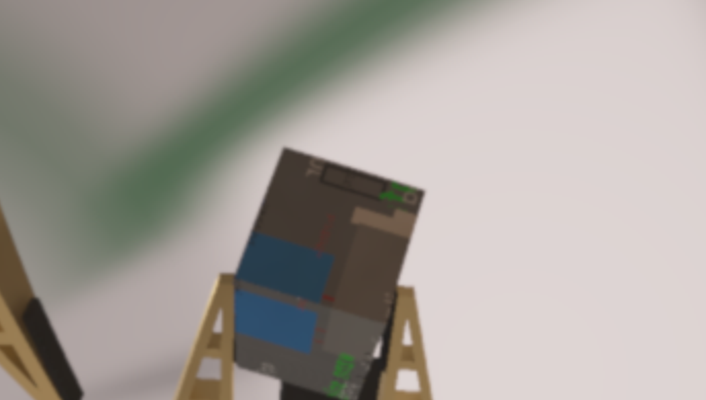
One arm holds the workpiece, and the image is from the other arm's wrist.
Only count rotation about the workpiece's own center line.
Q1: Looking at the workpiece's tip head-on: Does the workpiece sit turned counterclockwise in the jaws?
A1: No
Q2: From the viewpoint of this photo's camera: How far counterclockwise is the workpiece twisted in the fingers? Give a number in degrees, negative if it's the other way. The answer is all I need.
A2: -14
